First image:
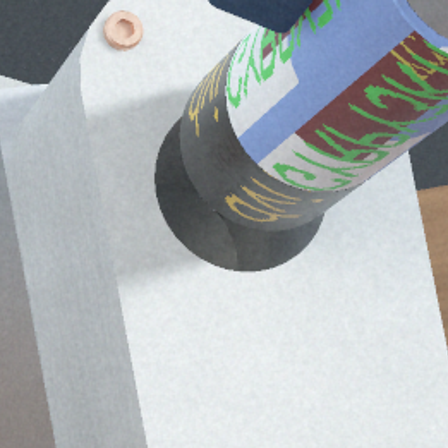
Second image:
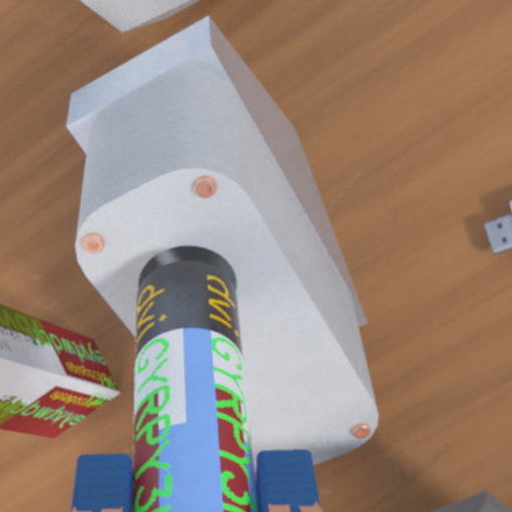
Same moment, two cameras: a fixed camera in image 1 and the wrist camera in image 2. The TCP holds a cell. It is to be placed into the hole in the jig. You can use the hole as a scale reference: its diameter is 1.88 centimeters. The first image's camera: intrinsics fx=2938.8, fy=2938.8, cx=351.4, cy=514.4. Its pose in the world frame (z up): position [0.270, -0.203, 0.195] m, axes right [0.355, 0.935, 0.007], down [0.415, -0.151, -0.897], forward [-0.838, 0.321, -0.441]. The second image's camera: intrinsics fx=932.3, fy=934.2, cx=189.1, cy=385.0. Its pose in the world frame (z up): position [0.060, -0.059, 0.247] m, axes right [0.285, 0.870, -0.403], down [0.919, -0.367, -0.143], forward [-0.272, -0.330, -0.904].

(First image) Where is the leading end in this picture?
(265, 143)
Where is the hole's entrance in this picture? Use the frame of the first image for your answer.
(241, 184)
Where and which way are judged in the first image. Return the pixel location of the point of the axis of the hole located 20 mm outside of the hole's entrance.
(296, 132)
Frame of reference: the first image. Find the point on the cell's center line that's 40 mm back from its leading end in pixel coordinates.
(388, 36)
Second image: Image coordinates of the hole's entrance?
(187, 286)
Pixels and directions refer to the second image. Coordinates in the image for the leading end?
(186, 299)
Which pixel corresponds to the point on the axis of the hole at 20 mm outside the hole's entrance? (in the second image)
(189, 357)
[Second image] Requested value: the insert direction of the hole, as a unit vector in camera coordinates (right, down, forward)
[-0.02, -0.69, 0.72]
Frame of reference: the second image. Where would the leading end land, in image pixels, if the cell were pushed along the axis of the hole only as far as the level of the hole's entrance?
(186, 275)
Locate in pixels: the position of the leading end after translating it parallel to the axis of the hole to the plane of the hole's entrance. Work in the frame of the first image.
(246, 161)
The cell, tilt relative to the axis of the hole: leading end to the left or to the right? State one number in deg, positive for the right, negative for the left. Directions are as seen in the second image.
-1
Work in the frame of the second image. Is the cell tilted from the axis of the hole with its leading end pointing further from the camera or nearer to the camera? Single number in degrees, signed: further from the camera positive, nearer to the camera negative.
-1
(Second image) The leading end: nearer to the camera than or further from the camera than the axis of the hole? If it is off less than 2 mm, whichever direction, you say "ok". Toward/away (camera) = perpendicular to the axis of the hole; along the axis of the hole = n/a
Nearer
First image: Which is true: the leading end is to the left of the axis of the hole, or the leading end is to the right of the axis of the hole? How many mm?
Right, 0.5 mm
